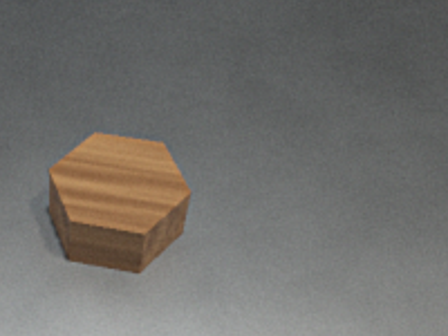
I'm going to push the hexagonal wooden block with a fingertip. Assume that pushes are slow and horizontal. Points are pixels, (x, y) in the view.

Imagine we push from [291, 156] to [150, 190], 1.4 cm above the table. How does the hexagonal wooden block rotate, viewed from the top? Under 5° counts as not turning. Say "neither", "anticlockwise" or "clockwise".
neither
